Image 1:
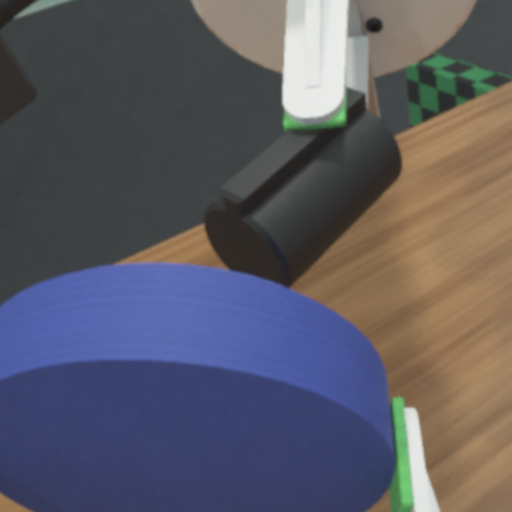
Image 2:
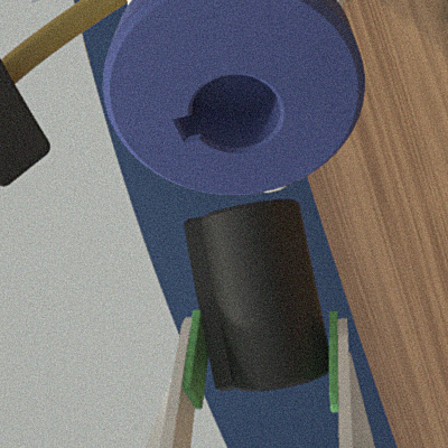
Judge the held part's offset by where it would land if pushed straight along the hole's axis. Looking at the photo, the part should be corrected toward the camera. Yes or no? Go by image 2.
Yes

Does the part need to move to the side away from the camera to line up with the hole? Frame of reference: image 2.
No

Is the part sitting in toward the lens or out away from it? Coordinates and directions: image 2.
out

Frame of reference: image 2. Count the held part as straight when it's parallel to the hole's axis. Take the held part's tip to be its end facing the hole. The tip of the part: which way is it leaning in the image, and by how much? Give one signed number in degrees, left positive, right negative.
9°

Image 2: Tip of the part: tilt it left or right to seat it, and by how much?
Right by 9°

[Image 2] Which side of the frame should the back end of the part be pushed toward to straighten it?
Left

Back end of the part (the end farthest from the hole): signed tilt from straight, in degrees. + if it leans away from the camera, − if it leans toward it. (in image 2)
39°

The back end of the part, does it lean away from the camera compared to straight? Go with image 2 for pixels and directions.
Yes

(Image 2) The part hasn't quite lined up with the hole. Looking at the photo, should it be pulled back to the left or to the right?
It should be pulled back to the left.

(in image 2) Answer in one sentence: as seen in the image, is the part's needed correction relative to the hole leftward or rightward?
Its needed correction is leftward.

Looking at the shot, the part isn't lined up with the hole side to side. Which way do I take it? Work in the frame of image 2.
Left
